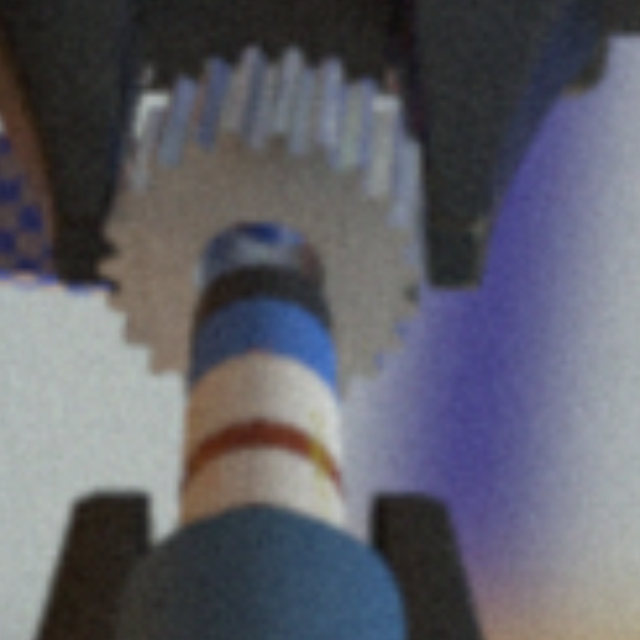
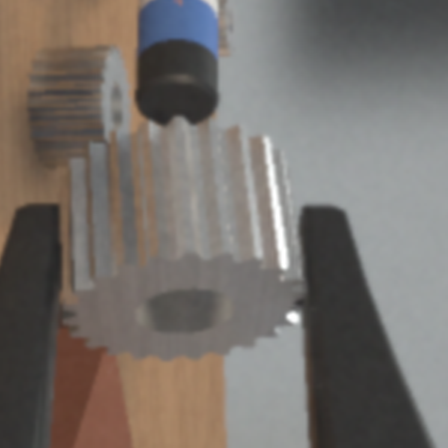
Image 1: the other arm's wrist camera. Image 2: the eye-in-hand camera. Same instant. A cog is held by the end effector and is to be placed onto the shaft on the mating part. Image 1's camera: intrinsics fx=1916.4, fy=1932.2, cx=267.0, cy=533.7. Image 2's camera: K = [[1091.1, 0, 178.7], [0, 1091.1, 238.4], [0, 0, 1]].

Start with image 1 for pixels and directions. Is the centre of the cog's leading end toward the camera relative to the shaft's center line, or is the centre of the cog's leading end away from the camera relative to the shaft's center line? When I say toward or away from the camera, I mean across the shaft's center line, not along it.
Away

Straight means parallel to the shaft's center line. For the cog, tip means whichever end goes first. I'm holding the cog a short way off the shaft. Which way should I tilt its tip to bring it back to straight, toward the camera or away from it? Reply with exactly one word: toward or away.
toward

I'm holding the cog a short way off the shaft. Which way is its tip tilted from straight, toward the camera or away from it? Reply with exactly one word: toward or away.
away

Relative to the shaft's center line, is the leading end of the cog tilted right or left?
Left

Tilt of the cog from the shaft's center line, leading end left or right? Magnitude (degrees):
5° left
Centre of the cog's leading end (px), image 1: (260, 281)
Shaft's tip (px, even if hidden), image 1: (261, 322)
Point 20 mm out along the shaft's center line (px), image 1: (262, 209)
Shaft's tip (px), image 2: (176, 105)
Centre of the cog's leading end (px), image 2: (174, 185)
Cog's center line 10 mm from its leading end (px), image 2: (180, 259)
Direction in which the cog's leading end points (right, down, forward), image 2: [-0.08, -0.87, 0.49]
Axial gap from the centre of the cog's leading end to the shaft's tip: 1.56 cm
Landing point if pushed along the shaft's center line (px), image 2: (175, 83)
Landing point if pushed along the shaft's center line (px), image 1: (259, 373)

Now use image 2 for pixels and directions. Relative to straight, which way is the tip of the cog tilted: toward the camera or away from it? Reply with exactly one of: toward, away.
toward

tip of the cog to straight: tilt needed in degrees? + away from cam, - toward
+2°

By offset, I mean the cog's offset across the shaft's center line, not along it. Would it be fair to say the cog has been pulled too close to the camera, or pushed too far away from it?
pulled

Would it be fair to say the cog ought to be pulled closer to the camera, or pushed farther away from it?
pushed
